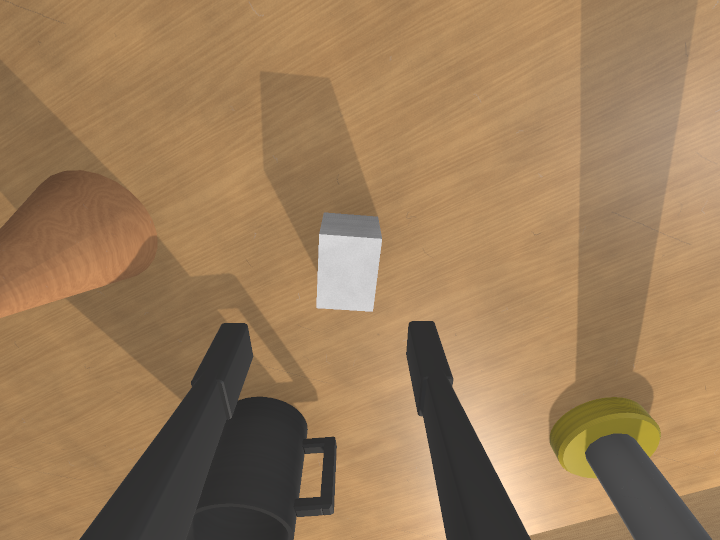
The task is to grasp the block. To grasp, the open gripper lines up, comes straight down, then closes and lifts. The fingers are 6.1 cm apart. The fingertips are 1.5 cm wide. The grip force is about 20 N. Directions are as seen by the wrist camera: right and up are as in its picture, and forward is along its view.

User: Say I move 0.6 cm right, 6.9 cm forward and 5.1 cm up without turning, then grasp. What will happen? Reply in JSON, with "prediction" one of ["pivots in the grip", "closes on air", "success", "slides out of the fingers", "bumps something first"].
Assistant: {"prediction": "success"}
